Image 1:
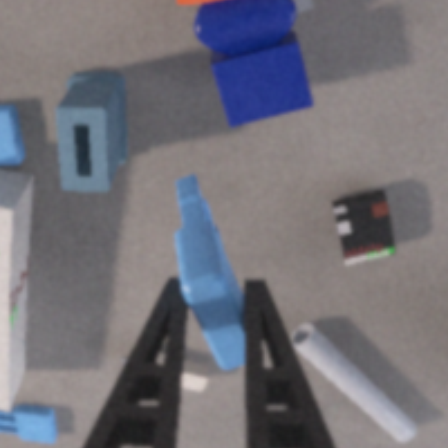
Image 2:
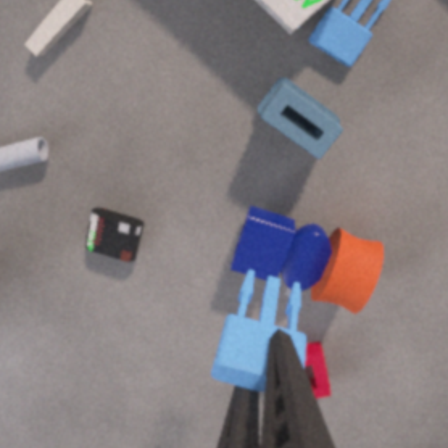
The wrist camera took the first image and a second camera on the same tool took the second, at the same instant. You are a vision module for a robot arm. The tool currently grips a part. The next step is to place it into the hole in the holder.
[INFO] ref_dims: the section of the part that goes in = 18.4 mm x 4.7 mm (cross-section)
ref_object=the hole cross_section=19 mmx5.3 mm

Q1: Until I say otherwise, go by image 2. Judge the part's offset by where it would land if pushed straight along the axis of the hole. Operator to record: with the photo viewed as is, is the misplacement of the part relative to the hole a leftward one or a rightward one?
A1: Leftward

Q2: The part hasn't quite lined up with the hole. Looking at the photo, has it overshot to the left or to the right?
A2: It has overshot to the left.

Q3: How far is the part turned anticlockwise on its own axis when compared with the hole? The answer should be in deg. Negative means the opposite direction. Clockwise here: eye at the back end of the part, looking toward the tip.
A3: 21

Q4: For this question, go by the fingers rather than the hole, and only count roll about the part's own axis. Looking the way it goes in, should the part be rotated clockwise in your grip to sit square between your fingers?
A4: Yes

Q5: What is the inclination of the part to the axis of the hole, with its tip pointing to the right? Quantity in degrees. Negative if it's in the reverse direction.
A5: 5

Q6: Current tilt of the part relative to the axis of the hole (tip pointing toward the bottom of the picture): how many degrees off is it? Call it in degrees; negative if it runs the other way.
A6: -7

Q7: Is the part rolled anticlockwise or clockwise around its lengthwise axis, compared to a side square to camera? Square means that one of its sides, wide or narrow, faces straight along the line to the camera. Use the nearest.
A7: Clockwise

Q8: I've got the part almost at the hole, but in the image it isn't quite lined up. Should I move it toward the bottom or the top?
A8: top

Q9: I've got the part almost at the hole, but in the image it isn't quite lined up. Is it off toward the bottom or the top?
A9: bottom
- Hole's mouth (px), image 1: (82, 150)
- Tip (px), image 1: (197, 206)
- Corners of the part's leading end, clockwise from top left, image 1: (175, 180), (194, 173), (219, 231), (200, 237)
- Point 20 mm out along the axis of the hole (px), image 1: (69, 178)
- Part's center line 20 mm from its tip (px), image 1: (208, 255)
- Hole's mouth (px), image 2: (302, 123)
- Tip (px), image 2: (272, 282)
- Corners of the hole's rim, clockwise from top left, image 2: (287, 103), (325, 131), (317, 141), (279, 114)
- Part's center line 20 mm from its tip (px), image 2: (266, 322)
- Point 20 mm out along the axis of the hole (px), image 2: (305, 131)
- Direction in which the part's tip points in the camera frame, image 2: [0.12, -0.57, 0.81]
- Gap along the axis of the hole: 59.4 mm
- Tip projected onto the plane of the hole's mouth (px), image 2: (272, 217)
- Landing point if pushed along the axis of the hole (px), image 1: (206, 112)

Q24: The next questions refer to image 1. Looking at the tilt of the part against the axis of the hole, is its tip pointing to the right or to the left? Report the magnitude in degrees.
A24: Left, 8°

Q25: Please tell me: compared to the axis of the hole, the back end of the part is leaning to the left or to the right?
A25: Right
